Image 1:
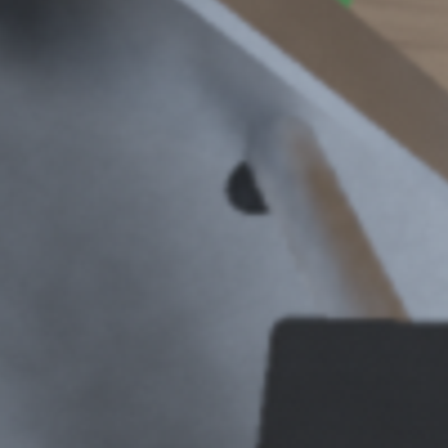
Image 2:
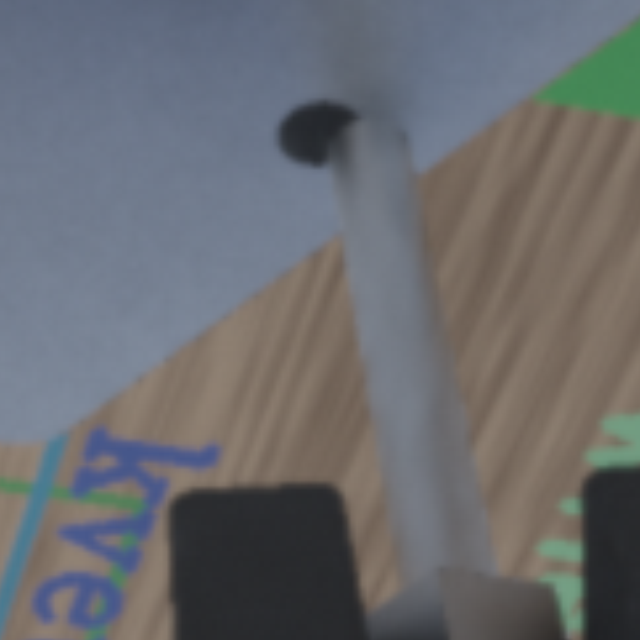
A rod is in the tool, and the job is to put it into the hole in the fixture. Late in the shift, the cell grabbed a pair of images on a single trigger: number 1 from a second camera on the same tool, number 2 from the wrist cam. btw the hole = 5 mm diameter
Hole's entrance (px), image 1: (262, 184)
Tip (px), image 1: (280, 147)
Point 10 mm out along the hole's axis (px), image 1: (304, 276)
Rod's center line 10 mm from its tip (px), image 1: (325, 236)
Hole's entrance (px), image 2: (320, 134)
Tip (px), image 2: (369, 150)
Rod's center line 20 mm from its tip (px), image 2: (417, 410)
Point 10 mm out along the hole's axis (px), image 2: (336, 256)
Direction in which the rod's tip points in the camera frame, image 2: [-0.05, -0.56, 0.83]
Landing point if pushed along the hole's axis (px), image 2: (368, 148)
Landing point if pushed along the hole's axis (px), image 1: (280, 146)

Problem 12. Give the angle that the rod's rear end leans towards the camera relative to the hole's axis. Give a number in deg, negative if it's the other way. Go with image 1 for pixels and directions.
1

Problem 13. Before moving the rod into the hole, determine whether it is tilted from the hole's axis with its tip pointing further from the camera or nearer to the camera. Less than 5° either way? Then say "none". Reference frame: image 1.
none

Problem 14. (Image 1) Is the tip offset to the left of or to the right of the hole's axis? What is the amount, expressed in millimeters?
2.1 mm right

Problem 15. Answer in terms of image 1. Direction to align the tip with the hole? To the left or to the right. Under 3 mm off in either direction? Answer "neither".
neither

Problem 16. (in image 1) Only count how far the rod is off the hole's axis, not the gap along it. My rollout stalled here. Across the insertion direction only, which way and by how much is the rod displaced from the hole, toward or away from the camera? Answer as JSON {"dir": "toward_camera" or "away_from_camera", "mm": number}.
{"dir": "toward_camera", "mm": 2.2}

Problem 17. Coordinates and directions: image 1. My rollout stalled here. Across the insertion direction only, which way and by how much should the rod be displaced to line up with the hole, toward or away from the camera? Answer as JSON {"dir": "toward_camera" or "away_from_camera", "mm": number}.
{"dir": "away_from_camera", "mm": 2.2}
